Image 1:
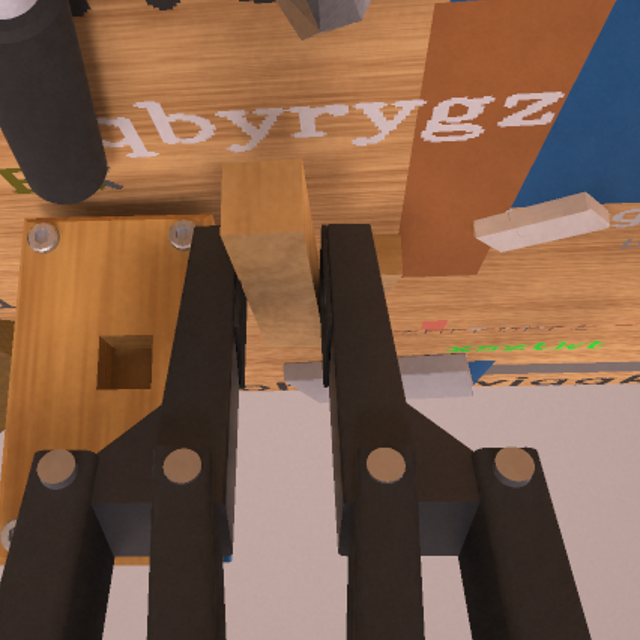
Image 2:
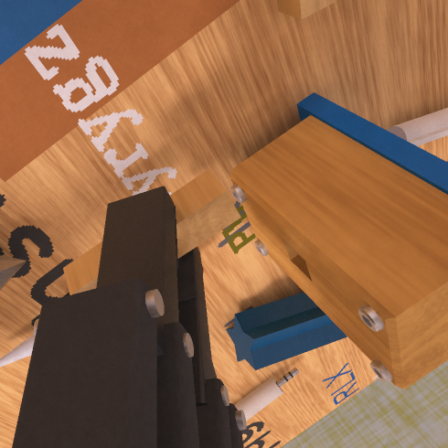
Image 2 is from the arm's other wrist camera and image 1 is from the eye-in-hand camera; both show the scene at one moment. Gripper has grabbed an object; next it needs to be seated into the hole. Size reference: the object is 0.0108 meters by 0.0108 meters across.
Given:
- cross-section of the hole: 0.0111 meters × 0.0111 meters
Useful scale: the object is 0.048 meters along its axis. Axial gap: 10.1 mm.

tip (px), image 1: (295, 319)
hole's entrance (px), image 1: (125, 362)
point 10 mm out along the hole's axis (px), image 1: (113, 352)
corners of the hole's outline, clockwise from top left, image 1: (99, 335), (153, 334), (151, 389), (96, 389)
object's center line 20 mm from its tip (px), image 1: (284, 278)
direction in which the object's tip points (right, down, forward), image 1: [0.13, 0.38, 0.92]
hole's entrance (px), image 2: (297, 260)
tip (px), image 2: (225, 193)
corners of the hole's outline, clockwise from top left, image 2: (282, 239), (305, 260), (312, 281), (290, 260)
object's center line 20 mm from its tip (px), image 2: (161, 235)
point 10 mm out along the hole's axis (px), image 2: (270, 279)
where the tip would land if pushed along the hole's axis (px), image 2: (256, 171)
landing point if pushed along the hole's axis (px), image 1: (296, 331)
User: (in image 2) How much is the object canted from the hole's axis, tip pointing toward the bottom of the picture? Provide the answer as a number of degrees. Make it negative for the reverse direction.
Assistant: 2
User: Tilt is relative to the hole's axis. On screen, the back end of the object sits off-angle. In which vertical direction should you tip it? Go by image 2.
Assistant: Down
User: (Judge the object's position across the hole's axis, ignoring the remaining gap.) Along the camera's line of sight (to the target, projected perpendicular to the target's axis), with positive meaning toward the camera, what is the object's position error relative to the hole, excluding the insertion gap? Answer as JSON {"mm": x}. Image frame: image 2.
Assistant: {"mm": 22.6}
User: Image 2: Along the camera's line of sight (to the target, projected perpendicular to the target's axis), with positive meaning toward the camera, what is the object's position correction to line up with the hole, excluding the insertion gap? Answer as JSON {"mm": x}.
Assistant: {"mm": -22.6}
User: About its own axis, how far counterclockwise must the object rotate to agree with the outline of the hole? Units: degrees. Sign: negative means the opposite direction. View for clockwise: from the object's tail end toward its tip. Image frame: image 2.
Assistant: 0
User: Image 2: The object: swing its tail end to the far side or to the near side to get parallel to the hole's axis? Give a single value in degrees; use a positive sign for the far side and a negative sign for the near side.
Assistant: -7
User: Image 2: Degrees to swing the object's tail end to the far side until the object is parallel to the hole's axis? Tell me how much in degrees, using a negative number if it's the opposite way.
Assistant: -7
